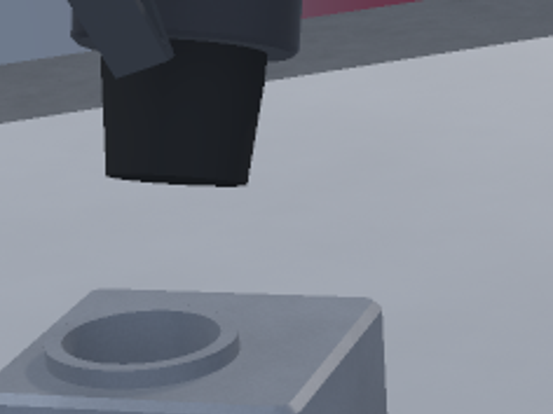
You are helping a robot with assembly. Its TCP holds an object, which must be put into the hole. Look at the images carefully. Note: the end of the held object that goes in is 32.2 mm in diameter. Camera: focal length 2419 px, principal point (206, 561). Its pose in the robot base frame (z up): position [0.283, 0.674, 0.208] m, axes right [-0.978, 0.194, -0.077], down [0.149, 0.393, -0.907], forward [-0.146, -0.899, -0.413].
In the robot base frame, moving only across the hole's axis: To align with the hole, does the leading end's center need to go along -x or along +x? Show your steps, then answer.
Move right ≈ -9.9 mm, along [-0.99, 0.15, 0.00]
Move farther from the camera ≈ 7.3 mm, along [-0.15, -0.99, 0.00]
x: -9.9 × -0.99 + 7.3 × -0.15 = 8.7 mm
So: +x

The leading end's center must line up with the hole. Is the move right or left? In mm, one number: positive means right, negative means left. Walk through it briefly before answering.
Leading end at (176, 180), hole at (141, 336)
Gap along the axis ≈ 34.3 mm
Pushed straight in, it lands at (190, 344)
Its miss has a component of 48.5 px right
Scale that way ≈ 4.88 px/mm
Offset = 48.5 / 4.88 = 9.9 mm
So: -9.9

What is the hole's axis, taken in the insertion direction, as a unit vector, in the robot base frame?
[0.00, 0.00, -1.00]

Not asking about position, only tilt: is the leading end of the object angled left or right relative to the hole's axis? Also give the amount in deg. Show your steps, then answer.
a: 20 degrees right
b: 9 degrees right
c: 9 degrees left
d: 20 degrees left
Leading end at (176, 180)
30 mm back along its center line: (186, 26)
If it were straight, that would be at (163, 29)
The difference has a component of 22.9 px right
At about 5.14 px/mm, that's 22.9 / 5.14 = 4.5 mm
Its back end leans asin(4.5 / 30) = 9° that way, so its leading end points left
So: c

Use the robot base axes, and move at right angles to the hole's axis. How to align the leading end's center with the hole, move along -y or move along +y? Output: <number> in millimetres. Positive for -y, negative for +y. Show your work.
Move right ≈ -9.9 mm, along [-0.99, 0.15, 0.00]
Move farther from the camera ≈ 7.3 mm, along [-0.15, -0.99, 0.00]
y: -9.9 × 0.15 + 7.3 × -0.99 = -8.7 mm
So: +8.7

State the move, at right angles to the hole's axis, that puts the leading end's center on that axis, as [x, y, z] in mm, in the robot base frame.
[8.7, -8.7, 0.0]

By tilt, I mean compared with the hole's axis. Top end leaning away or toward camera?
away

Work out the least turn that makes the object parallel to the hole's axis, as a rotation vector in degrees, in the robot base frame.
[-17, 11, 0]

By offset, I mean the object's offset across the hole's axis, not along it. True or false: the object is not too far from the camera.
True

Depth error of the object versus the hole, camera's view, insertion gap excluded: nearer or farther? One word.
nearer
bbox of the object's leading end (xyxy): [106, 174, 246, 186]
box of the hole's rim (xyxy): [61, 310, 220, 364]
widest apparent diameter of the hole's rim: 160 px
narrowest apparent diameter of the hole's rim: 52 px
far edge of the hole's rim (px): (139, 311)
